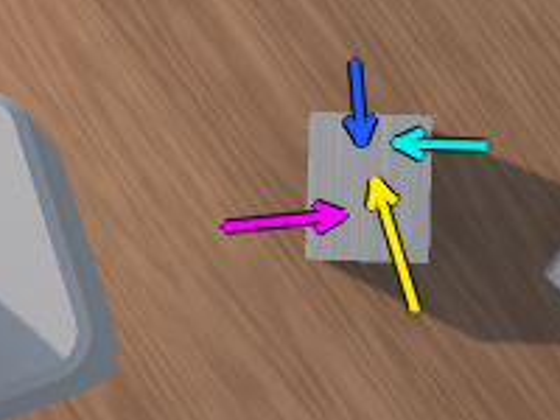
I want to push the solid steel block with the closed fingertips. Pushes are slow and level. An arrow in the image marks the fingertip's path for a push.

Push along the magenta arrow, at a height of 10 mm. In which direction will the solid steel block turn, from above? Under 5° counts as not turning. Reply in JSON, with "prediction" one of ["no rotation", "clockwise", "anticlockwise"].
{"prediction": "anticlockwise"}
